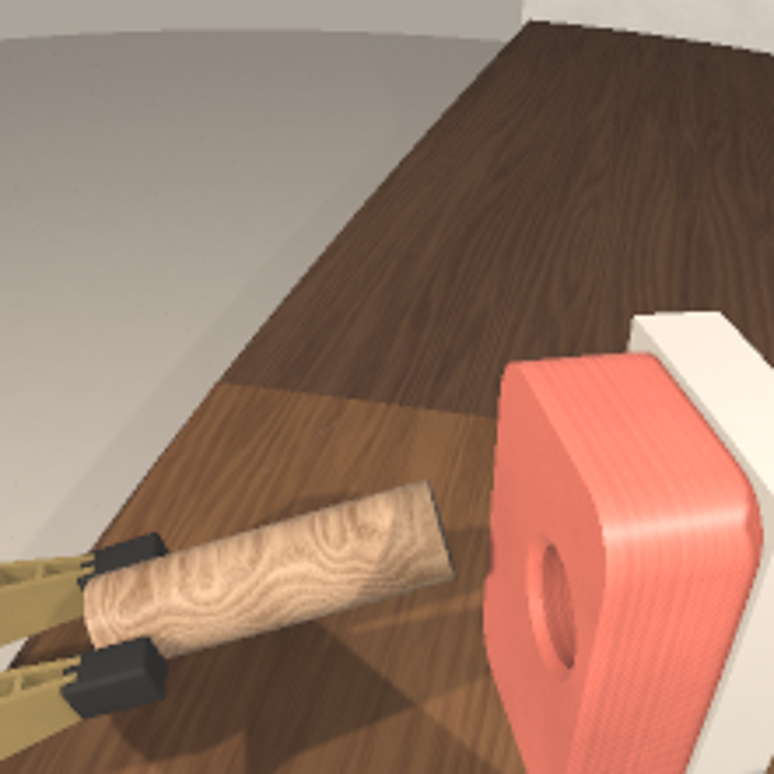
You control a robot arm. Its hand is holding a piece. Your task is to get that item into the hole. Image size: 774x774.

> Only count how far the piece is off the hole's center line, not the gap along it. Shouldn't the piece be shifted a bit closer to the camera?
Yes

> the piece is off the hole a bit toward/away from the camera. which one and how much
away, 33 mm

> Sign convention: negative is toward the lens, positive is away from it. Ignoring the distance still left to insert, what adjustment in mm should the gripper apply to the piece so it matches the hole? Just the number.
-33

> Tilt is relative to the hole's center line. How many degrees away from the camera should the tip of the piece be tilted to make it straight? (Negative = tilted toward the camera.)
14.0°

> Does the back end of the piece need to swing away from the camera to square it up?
No

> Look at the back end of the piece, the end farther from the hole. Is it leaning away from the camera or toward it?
Away

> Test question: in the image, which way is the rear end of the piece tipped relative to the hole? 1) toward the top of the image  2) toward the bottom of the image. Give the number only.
2

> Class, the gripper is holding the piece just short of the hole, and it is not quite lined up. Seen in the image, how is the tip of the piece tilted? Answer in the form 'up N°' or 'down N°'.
up 7.6°

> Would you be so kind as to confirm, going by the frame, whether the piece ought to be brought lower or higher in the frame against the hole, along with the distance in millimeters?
Lower, 17 mm

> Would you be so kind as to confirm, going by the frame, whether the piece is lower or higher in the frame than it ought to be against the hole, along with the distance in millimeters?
Higher, 17 mm

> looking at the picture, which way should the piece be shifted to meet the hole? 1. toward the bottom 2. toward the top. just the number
1
